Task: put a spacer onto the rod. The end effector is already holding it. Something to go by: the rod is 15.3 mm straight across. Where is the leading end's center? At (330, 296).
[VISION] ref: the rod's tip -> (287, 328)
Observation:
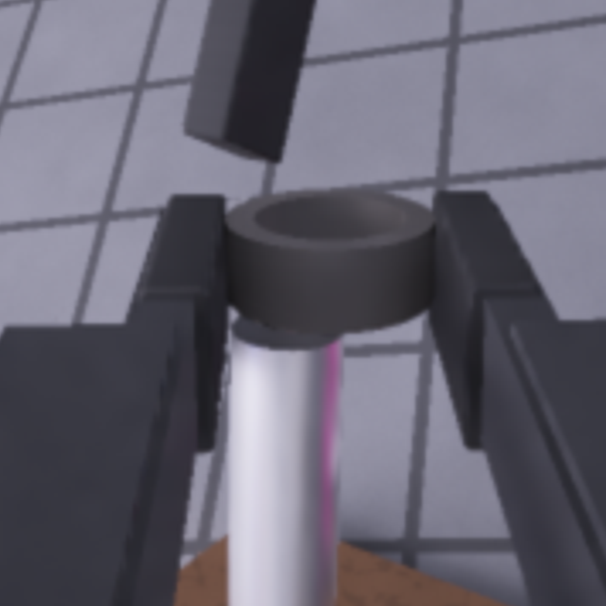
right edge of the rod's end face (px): (344, 329)
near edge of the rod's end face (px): (286, 351)
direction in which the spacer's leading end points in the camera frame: [0.01, 0.96, 0.29]
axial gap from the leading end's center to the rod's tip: 4 mm
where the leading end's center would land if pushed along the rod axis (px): (329, 327)
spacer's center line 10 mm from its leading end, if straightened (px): (332, 225)
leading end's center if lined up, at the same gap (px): (288, 297)
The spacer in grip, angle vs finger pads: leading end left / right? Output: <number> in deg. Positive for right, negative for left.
0
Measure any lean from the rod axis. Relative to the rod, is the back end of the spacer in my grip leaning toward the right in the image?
No
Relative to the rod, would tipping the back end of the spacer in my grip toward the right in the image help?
Yes
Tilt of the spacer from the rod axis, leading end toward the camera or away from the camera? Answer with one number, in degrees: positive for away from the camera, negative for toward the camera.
-1
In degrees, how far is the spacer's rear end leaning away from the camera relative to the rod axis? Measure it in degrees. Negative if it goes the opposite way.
1
